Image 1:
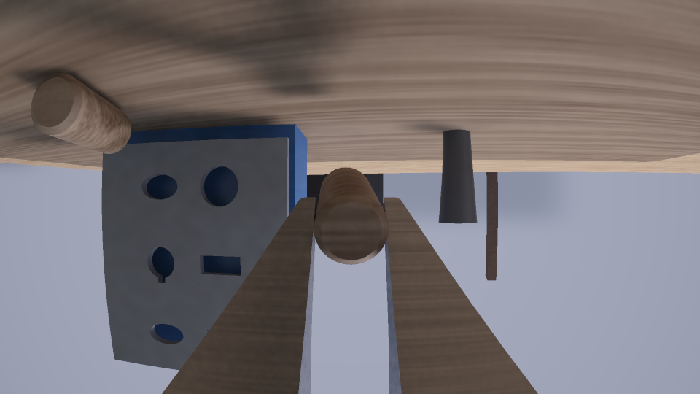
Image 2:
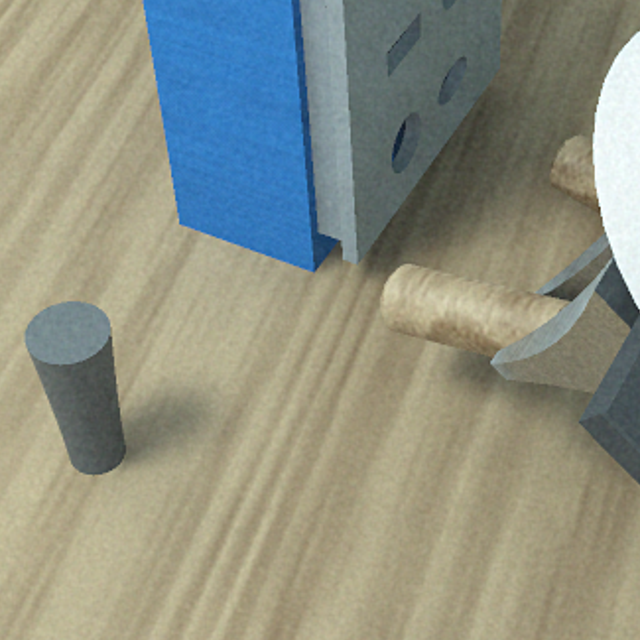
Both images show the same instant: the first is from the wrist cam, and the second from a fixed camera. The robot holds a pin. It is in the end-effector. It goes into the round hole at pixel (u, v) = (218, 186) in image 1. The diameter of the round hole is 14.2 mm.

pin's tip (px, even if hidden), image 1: [345, 191]
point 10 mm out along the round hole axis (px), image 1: [208, 185]
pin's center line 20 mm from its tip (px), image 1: [348, 207]
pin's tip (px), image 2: [395, 296]
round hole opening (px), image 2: [406, 142]
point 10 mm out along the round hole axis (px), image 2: [447, 156]
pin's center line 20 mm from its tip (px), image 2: [482, 317]
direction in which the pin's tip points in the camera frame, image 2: [-0.86, -0.20, 0.47]
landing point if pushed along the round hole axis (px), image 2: [308, 264]
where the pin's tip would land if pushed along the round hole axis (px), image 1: [347, 192]
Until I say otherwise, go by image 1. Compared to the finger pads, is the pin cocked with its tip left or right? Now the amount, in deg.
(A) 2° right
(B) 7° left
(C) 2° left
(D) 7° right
C
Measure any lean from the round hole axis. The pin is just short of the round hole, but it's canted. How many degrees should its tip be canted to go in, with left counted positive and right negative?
-3°
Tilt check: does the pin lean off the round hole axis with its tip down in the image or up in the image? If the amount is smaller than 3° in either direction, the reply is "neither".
up
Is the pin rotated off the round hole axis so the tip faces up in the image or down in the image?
up
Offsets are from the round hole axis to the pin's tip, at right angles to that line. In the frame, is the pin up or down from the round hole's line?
It's down from the line in the frame.
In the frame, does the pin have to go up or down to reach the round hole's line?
It has to go up in the frame.
